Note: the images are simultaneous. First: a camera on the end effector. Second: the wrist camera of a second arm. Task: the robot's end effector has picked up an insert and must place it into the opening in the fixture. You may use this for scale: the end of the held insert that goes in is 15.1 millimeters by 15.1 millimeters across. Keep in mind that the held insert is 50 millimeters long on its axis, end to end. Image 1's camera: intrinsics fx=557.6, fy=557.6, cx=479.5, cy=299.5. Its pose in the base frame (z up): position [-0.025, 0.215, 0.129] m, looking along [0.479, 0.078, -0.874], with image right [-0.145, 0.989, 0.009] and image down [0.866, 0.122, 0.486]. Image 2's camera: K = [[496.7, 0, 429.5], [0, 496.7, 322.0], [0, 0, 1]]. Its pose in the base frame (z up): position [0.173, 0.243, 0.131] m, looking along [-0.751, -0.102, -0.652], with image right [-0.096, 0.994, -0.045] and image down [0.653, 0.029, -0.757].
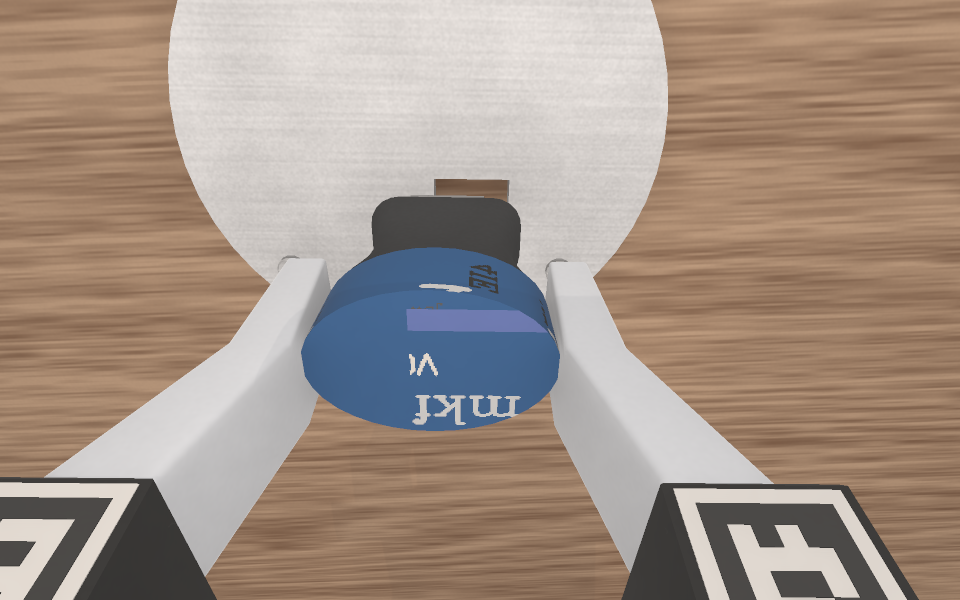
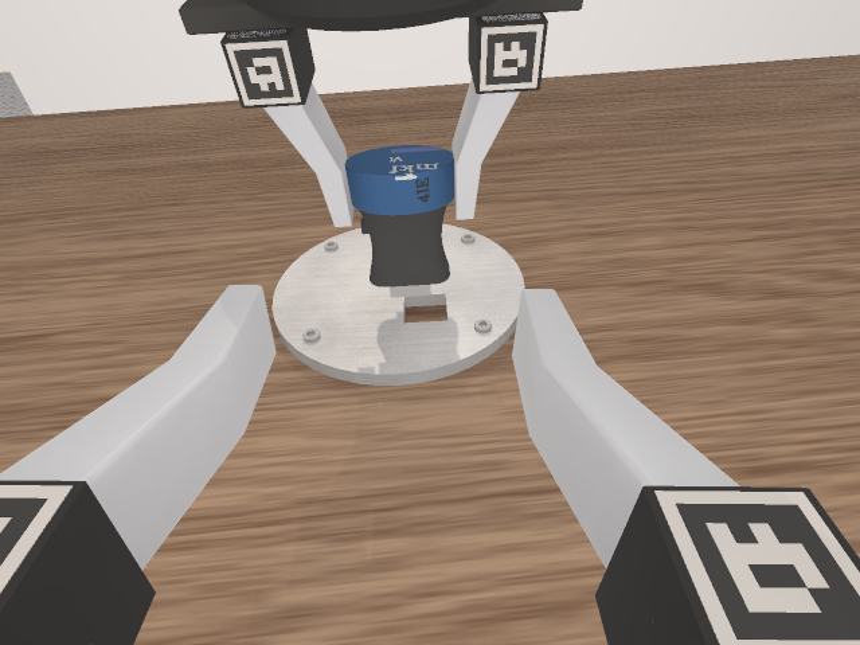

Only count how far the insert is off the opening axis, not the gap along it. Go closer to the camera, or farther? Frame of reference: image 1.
Farther.
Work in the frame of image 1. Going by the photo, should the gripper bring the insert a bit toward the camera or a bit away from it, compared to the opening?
A bit away from the camera, 0.7 mm.
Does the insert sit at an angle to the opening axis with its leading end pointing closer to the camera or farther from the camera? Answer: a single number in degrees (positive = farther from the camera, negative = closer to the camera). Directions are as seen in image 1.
0.0
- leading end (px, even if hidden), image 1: (448, 228)
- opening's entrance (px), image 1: (471, 215)
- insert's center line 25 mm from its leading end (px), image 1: (441, 281)
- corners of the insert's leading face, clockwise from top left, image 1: (413, 195), (482, 196), (480, 259), (415, 258)
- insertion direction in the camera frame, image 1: [-0.01, -0.49, 0.87]
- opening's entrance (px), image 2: (425, 307)
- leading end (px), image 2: (411, 285)
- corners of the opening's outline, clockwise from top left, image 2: (404, 296), (445, 293), (447, 320), (403, 322)
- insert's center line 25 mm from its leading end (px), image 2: (405, 228)
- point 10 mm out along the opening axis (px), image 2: (423, 287)
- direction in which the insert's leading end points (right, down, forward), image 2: [0.05, 0.76, 0.65]
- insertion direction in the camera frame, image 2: [0.05, 0.76, 0.65]
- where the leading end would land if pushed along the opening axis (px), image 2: (412, 307)
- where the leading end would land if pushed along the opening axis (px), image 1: (449, 210)
